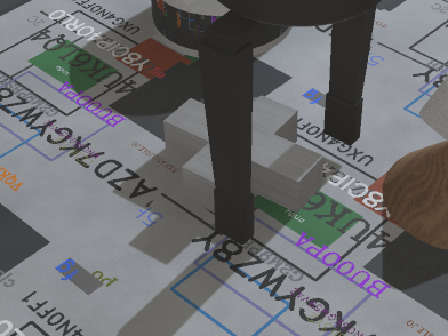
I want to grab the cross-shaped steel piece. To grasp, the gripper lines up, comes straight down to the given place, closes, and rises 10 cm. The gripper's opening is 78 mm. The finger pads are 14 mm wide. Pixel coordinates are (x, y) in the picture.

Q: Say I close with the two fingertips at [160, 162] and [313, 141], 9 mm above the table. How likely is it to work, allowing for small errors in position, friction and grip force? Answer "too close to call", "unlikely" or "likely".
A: likely
